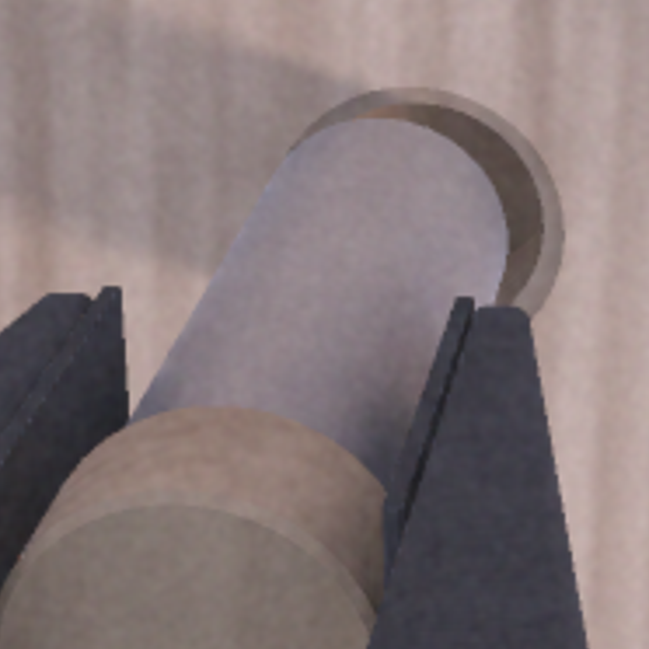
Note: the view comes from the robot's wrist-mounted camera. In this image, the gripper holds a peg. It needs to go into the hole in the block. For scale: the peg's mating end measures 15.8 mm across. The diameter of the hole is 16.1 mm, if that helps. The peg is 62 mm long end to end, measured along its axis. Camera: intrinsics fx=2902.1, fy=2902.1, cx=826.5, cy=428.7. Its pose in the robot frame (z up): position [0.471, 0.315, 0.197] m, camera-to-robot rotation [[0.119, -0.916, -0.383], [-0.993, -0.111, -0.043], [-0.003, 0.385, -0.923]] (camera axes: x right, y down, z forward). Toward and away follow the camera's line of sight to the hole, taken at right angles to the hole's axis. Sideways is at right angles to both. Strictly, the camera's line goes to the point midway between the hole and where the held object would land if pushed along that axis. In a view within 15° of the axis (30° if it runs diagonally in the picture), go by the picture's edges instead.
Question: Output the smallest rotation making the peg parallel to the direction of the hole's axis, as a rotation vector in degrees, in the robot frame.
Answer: [0, 0, 0]

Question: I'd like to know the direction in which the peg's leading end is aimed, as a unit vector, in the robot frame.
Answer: [0.00, 0.00, -1.00]

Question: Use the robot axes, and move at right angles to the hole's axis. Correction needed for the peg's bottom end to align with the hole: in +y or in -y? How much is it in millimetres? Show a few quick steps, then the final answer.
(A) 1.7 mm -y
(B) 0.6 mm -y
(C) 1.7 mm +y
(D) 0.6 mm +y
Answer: Move right ≈ 1.8 mm, along [-0.31, -0.95, 0.00]
Move away from the camera ≈ 0.0 mm, along [-0.95, 0.31, 0.00]
y: 1.8 × -0.95 + 0.0 × 0.31 = -1.7 mm
So: A

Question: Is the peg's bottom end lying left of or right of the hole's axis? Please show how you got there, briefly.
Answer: Leading end at x=386, y=231, hole at x=417, y=229
Gap along the axis ≈ 2.9 mm
Pushed straight in, it lands at x=392, y=217
Its miss has a component of 27.7 px left
Scale that way ≈ 15.59 px/mm
Offset = 27.7 / 15.59 = 1.8 mm
So: Left

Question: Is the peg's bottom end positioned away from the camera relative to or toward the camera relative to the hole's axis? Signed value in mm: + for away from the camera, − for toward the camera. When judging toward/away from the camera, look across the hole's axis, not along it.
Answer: 0.0

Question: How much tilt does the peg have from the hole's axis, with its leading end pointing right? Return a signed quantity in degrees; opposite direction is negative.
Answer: 0
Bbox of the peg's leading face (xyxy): [280, 129, 491, 330]
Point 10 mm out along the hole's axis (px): x=396, y=281
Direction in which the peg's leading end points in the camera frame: [0.00, -0.39, 0.92]
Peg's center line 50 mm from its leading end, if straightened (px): x=236, y=566
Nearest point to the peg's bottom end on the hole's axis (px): x=411, y=243
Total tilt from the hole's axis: 0 degrees
